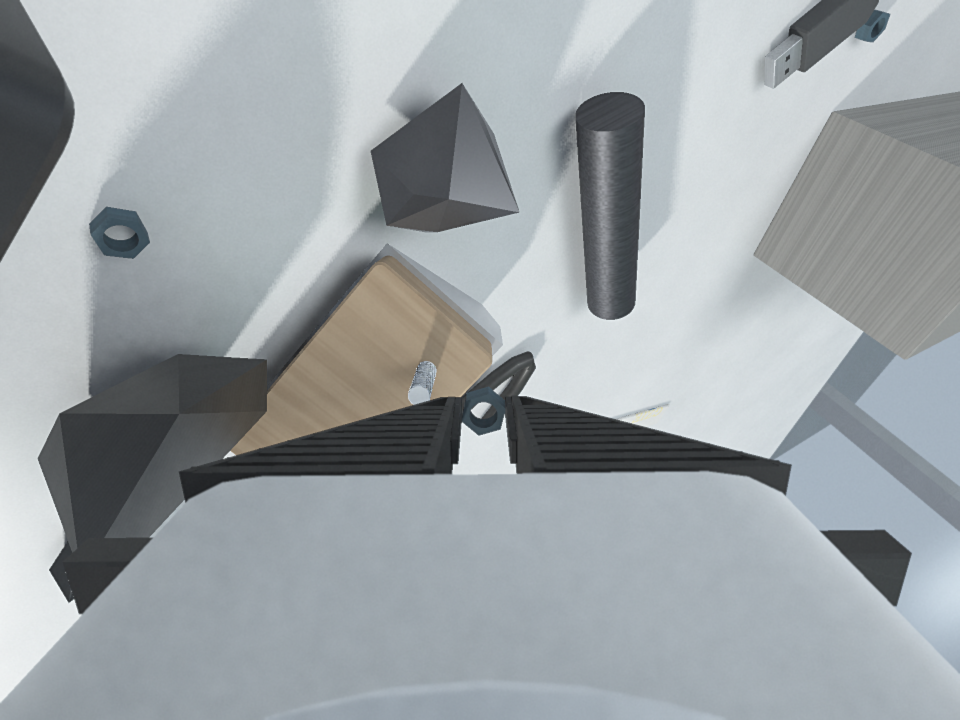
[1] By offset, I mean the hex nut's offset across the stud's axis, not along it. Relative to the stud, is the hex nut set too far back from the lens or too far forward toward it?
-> Too far forward toward the lens, 3 mm.
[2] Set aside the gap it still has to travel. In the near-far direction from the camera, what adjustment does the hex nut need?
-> Move it farther from the camera.
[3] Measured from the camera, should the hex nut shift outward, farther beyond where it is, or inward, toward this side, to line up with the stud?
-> Outward
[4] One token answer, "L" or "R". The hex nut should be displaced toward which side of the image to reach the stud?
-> L
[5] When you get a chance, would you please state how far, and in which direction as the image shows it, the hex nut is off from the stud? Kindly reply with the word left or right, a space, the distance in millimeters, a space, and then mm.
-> right 16 mm
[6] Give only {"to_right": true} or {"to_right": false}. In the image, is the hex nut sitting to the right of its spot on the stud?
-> {"to_right": true}
